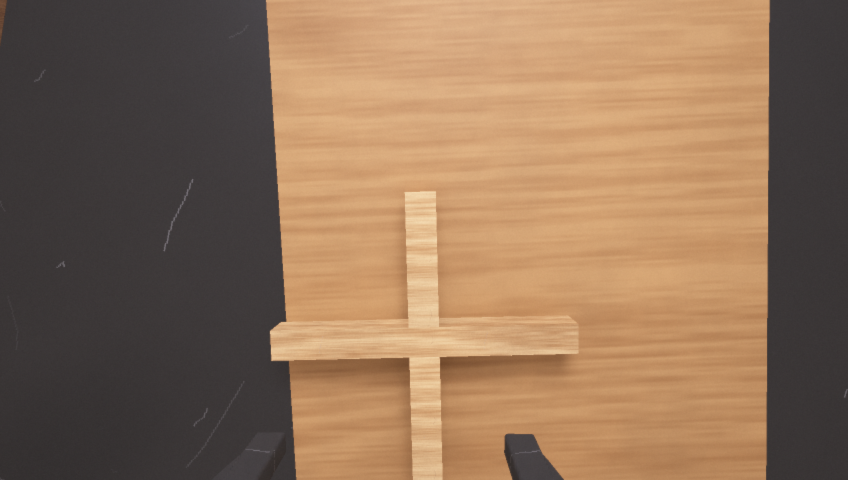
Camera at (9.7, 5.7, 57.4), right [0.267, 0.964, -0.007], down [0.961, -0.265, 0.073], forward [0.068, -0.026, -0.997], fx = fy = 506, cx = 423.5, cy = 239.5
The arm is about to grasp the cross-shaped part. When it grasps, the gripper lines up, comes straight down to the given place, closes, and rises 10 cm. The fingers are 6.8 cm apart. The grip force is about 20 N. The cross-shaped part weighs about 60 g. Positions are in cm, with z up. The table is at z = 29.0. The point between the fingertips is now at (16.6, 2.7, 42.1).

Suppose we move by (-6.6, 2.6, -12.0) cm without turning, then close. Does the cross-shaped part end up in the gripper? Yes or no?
Yes
